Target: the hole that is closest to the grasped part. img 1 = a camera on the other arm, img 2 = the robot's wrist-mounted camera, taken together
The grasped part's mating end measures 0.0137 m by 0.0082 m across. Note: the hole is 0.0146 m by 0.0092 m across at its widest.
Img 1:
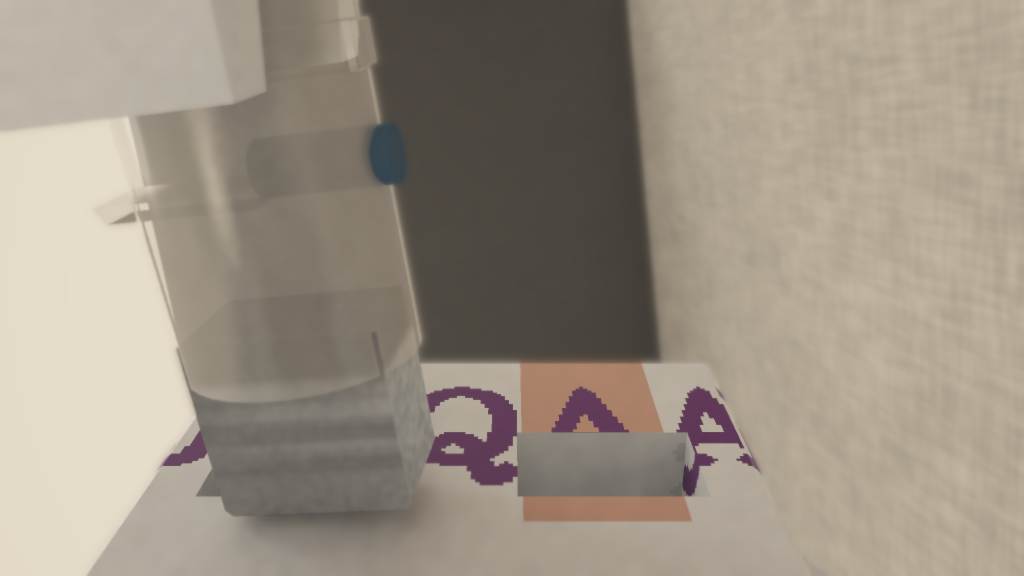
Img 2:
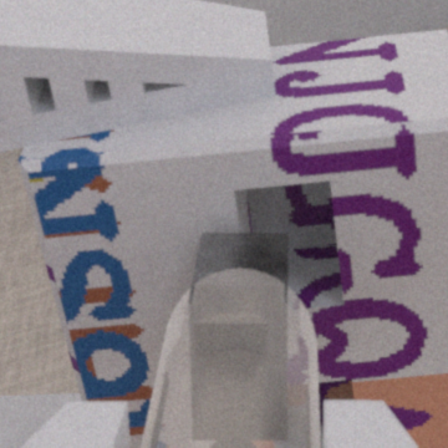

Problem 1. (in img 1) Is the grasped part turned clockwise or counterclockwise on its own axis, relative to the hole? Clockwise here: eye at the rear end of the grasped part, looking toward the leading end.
Clockwise
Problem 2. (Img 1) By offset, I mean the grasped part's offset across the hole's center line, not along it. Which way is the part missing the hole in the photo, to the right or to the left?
It's missing it to the right.
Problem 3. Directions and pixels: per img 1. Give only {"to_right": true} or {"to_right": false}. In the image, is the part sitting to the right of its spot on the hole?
{"to_right": true}
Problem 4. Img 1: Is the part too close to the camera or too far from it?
Too close
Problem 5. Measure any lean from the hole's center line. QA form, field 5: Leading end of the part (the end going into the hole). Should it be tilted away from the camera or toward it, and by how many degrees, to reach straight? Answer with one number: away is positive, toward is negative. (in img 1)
3°
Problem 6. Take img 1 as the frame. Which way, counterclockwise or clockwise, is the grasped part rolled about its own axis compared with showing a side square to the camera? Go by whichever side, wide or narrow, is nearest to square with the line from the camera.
Clockwise
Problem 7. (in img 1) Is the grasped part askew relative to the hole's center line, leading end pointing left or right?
Right
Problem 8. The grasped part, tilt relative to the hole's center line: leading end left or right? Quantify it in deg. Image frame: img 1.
Right, 7°
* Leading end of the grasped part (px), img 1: (336, 480)
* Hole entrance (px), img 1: (306, 462)
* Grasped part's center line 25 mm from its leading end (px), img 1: (255, 151)
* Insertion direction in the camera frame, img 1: [0.00, 0.93, 0.37]
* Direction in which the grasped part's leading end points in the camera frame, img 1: [0.13, 0.93, 0.35]
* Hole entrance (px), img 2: (290, 249)
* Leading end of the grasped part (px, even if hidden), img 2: (245, 293)
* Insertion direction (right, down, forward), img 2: [-0.03, -0.44, 0.90]
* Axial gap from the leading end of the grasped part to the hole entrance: 1.6 mm
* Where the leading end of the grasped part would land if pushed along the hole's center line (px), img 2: (246, 283)
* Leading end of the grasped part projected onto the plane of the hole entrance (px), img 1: (338, 497)
